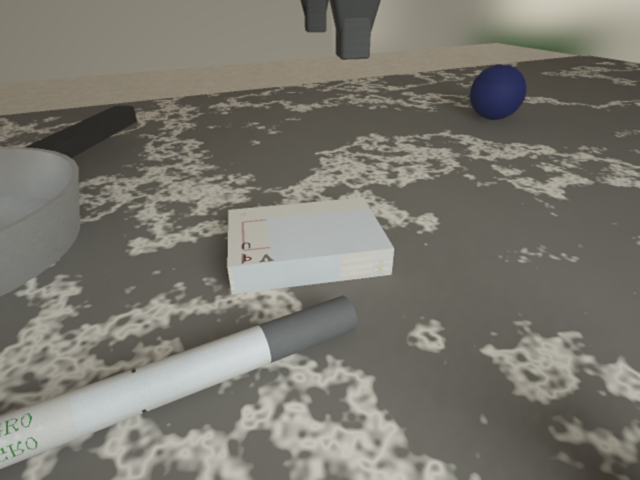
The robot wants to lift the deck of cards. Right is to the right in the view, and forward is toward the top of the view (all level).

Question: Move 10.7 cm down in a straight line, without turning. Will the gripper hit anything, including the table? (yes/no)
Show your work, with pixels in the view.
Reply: Path of the gripper's tip: (330, 41) to (330, 266)
Height above the table: 11.4 cm to 0.6 cm
After 9.7 cm, a finger hits the deck of cards at (313, 218).
Answer: yes
